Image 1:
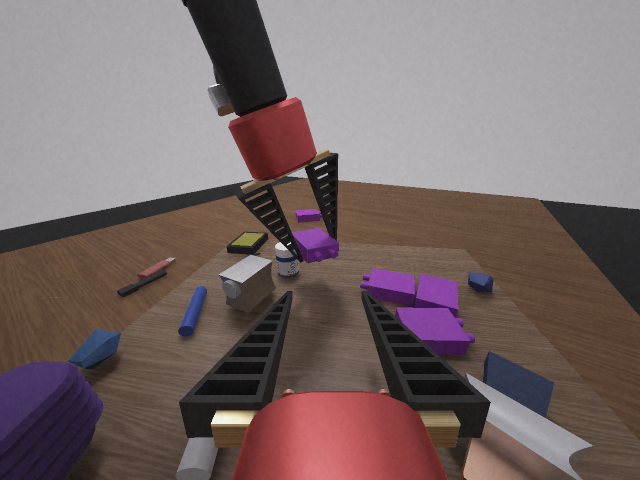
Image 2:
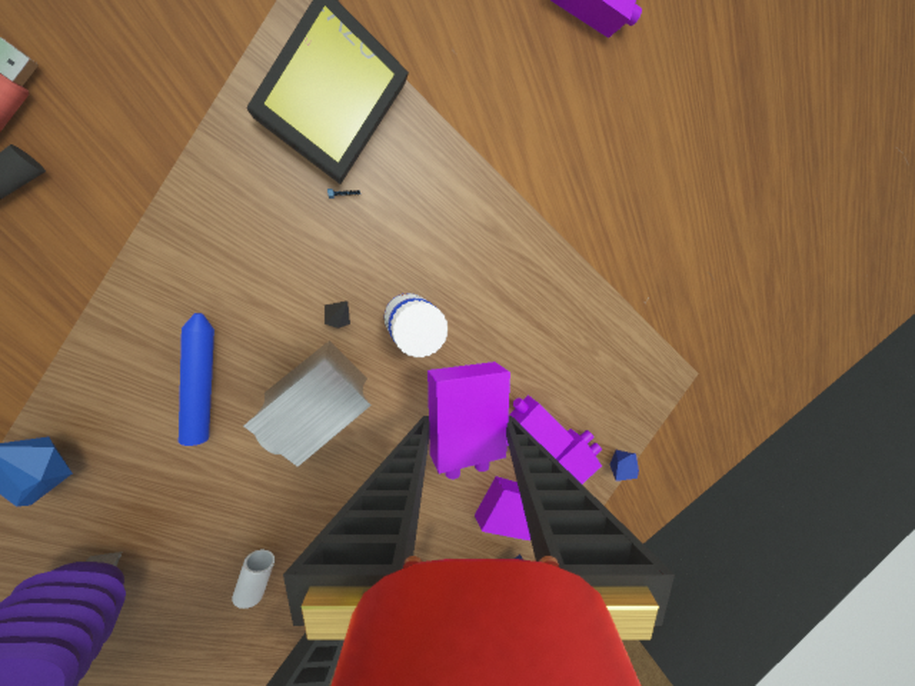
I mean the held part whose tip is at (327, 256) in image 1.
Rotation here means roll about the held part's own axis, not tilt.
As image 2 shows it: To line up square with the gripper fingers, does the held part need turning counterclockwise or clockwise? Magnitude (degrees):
clockwise, 20 deg
